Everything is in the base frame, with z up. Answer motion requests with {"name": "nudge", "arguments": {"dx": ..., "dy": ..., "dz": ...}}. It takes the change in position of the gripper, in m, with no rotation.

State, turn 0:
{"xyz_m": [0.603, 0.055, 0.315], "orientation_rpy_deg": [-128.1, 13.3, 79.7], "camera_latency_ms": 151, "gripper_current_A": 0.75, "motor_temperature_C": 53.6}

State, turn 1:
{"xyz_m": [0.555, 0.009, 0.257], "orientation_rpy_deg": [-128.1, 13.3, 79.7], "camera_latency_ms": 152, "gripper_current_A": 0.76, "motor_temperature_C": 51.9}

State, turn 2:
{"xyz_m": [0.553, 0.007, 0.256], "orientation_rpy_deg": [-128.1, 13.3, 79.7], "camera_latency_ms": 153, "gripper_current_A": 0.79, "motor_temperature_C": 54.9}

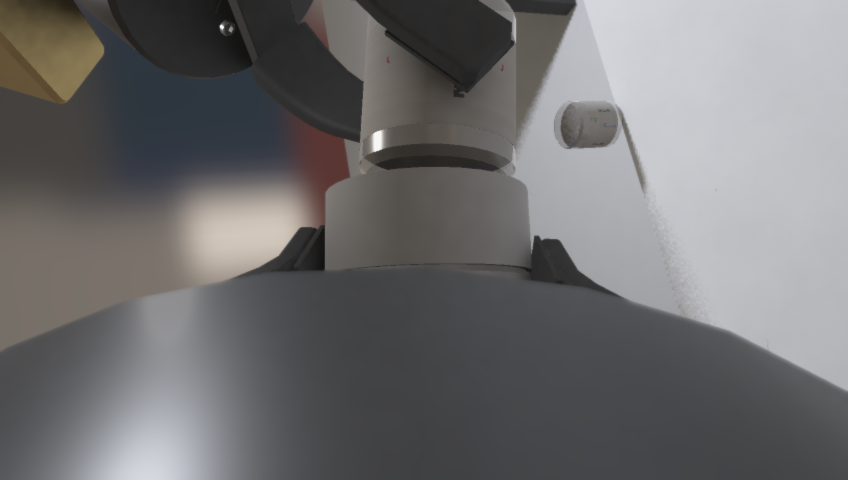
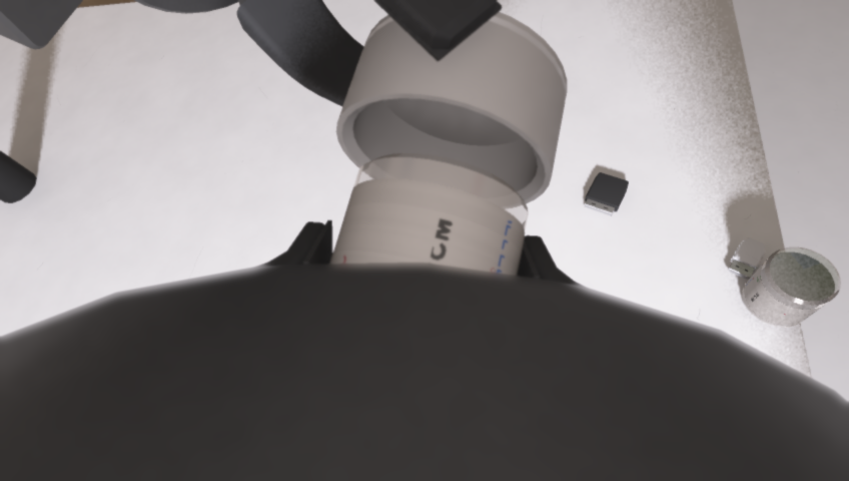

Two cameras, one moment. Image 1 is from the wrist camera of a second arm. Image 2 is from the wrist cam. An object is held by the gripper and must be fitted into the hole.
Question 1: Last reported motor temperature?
54.9 C
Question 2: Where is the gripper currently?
[0.553, 0.007, 0.256]
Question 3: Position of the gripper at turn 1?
[0.555, 0.009, 0.257]
